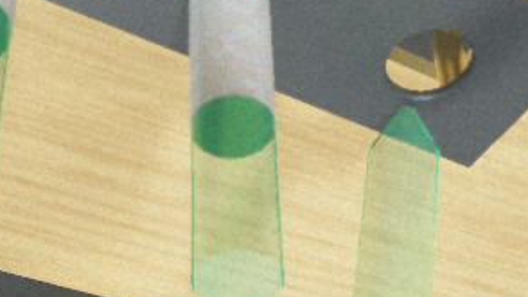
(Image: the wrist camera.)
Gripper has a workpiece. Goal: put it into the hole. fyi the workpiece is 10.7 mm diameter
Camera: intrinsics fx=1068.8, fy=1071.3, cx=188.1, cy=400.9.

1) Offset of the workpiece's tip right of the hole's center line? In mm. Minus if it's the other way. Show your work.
Leading end at (406, 112), hole at (429, 65)
Gap along the axis ≈ 1.9 mm
Pushed straight in, it lands at (405, 104)
Its miss has a component of 29.3 px left
Scale that way ≈ 6.76 px/mm
Offset = 29.3 / 6.76 = 4.3 mm
=> -4.3

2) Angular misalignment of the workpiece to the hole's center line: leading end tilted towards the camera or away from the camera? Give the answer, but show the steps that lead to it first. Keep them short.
If it were straight, the workpiece would be seen about 45° from end-on
It's seen about 42° from end-on
Its rear end leans 45 - 42 = 3° towards the camera, so its leading end points away from the camera
=> away

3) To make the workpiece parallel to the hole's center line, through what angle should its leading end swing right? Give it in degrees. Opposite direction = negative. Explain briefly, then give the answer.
Leading end at (406, 112)
30 mm back along its center line: (395, 260)
If it were straight, that would be at (429, 265)
The difference has a component of 33.1 px left
At about 7.3 px/mm, that's 33.1 / 7.3 = 4.5 mm
Its rear end leans asin(4.5 / 30) = 9° that way, so its leading end points right
=> -9

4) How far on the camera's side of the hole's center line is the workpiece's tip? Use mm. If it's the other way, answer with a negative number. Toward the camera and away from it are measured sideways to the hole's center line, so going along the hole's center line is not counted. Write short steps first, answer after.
Leading end at (406, 112), hole at (429, 65)
Gap along the axis ≈ 1.9 mm
Pushed straight in, it lands at (405, 104)
Its miss has a component of 32.6 px away from the camera
Scale that way ≈ 4.91 px/mm
Offset = 32.6 / 4.91 = 6.6 mm
=> -6.6

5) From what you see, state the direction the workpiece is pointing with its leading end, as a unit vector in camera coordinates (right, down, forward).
[0.16, -0.83, 0.53]

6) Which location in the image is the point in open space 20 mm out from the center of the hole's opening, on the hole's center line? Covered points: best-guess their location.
(445, 163)

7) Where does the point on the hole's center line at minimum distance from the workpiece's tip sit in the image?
(430, 74)
